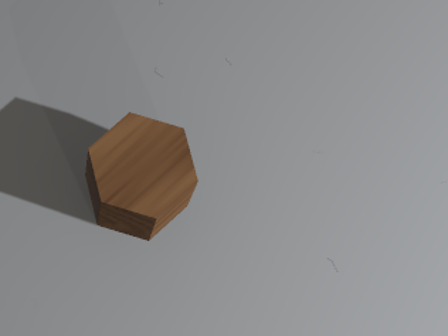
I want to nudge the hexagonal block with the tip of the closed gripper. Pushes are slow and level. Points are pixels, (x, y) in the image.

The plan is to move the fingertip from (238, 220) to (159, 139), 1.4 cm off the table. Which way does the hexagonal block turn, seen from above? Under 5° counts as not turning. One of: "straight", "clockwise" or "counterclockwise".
counterclockwise
